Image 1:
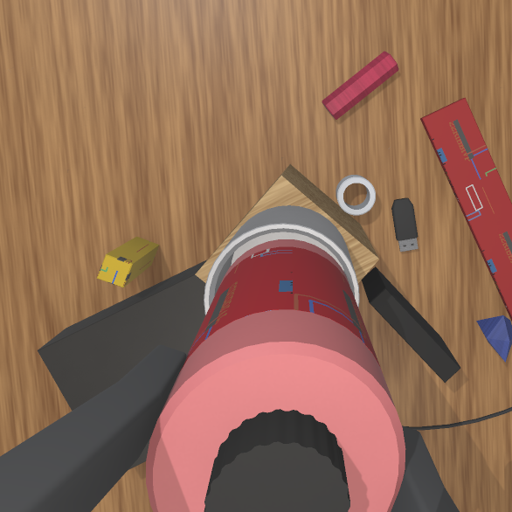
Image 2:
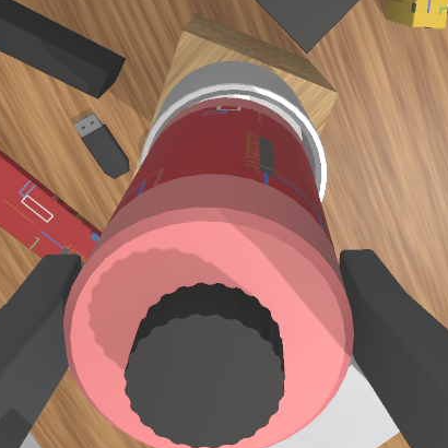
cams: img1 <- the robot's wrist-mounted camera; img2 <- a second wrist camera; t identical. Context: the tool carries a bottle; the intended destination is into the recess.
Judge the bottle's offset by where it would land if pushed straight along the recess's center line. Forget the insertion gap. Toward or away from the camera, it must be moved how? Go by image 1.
Toward the camera
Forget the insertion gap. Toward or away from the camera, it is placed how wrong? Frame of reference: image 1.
Too far away from the camera
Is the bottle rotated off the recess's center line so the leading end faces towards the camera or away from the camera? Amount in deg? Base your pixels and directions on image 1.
0°
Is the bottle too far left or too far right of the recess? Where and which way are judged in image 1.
right
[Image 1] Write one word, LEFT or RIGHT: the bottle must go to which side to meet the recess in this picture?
LEFT
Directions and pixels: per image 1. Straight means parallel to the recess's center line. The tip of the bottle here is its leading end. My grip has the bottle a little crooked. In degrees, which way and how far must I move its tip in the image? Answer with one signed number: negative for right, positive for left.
-2°
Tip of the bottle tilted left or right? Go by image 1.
Left
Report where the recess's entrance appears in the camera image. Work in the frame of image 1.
[282, 299]
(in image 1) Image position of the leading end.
[285, 303]
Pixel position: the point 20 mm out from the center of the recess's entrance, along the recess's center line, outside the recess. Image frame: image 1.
[279, 315]
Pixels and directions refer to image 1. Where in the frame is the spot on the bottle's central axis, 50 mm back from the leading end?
[283, 352]
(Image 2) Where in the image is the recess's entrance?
[234, 177]
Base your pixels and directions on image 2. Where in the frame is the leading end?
[230, 177]
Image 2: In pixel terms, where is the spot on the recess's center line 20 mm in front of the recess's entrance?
[235, 195]
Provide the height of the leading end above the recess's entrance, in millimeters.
1.2 mm
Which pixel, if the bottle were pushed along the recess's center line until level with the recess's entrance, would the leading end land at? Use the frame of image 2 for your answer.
[230, 176]
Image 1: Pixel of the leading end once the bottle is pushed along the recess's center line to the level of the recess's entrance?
[285, 302]
